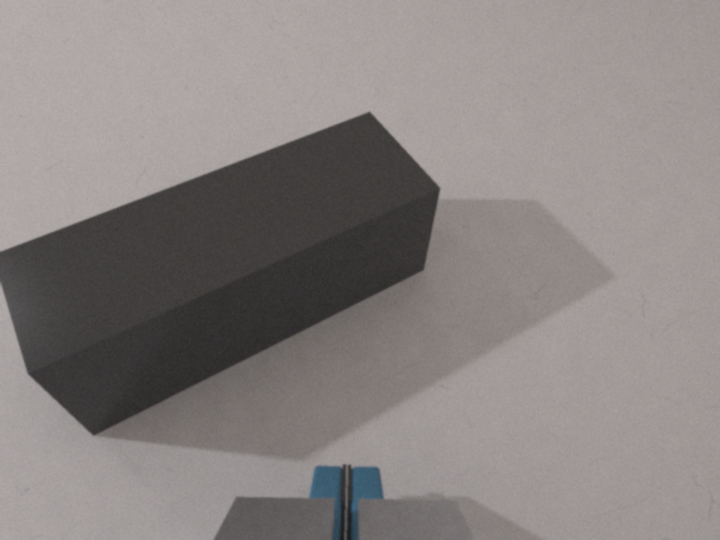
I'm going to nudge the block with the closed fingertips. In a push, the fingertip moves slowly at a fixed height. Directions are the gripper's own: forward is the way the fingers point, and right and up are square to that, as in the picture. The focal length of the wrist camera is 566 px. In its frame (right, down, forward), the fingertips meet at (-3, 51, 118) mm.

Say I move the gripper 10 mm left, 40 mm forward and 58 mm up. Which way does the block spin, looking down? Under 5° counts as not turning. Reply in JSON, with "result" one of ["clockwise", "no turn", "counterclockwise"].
{"result": "counterclockwise"}
